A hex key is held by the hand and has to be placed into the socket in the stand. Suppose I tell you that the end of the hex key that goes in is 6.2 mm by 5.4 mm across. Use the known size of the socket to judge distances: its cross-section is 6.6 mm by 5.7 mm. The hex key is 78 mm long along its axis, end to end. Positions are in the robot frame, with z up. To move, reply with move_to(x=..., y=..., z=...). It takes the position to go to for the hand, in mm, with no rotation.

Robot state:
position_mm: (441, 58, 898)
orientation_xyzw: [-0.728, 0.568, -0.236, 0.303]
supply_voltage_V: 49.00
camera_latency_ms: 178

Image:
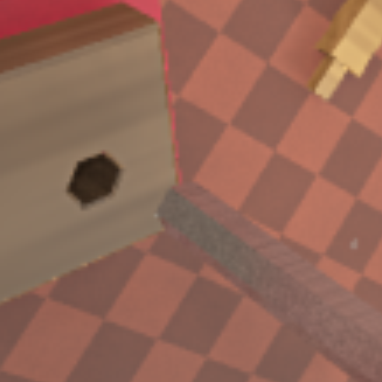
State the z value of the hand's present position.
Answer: 898 mm
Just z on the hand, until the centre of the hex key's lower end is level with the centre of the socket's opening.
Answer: move_to(x=441, y=58, z=886)
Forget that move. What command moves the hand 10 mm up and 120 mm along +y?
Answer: move_to(x=441, y=178, z=908)
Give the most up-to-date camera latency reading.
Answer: 178 ms
